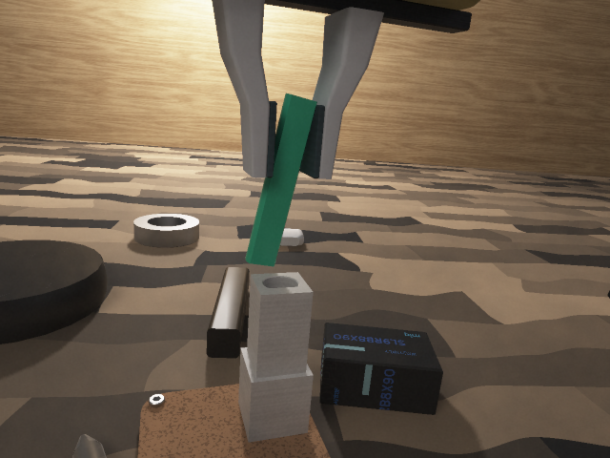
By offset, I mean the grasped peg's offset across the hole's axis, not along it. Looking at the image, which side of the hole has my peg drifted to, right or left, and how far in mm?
Left, 7.6 mm
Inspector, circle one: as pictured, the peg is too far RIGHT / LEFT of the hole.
Left
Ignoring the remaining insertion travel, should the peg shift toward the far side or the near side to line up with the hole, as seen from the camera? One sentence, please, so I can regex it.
It should shift toward the near side.
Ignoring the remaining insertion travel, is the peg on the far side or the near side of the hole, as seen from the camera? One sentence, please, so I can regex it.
It is on the far side.
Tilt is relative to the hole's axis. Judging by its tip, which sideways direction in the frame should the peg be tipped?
Right
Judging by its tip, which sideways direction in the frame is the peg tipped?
Left
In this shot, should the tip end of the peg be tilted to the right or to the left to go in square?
It should be tilted to the right.
